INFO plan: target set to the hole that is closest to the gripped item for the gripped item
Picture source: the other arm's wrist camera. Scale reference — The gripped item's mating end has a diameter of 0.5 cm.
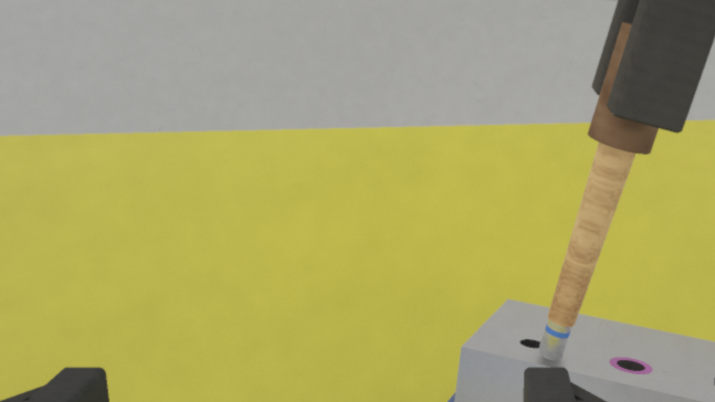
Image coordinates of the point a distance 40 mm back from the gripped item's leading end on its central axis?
(610, 169)

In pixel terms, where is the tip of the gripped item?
(550, 354)

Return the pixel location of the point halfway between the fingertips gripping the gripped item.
(632, 109)

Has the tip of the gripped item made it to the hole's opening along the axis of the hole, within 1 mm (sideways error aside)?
Yes

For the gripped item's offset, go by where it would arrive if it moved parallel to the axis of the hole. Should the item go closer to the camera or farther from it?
Farther

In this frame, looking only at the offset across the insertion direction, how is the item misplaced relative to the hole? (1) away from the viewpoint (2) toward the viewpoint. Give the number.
2

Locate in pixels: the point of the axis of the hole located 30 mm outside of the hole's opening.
(551, 204)

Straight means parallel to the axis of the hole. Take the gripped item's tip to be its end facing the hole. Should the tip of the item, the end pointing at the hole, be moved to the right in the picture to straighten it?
Yes

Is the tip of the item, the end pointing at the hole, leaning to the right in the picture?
No

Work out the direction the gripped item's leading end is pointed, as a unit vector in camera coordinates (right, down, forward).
[-0.25, 0.92, 0.29]

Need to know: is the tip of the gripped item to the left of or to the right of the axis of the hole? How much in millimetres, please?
Right, 4.0 mm

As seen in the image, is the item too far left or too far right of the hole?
Too far right

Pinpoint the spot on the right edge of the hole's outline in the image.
(544, 345)

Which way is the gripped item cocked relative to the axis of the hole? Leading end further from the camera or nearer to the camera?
Further

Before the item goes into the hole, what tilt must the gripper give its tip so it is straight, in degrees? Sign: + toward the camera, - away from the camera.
+7°

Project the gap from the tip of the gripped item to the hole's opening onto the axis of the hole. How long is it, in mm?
0.6 mm

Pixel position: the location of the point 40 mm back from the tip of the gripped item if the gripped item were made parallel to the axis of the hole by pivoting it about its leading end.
(578, 159)

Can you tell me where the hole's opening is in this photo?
(532, 343)

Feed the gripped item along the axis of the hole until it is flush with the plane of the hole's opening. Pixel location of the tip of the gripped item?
(549, 356)
